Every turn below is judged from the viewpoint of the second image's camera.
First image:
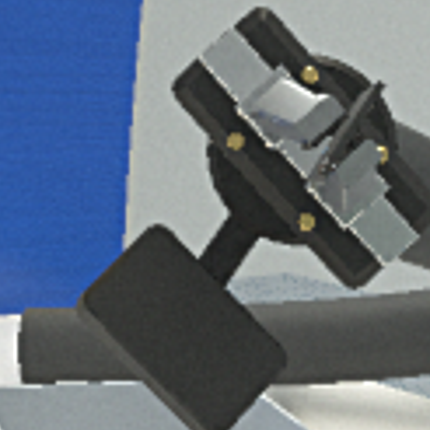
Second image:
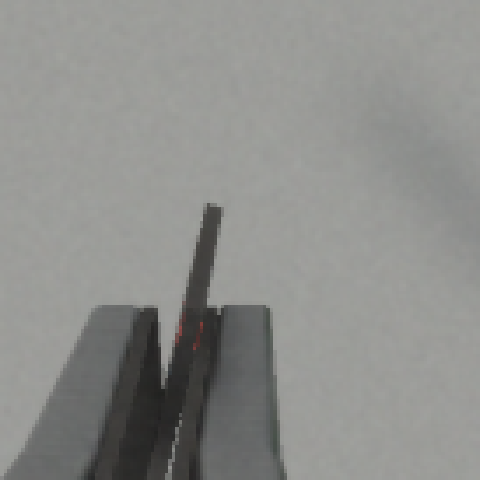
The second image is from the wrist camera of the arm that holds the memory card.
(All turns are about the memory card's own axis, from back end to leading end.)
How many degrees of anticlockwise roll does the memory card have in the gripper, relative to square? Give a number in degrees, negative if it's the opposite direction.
-15.2
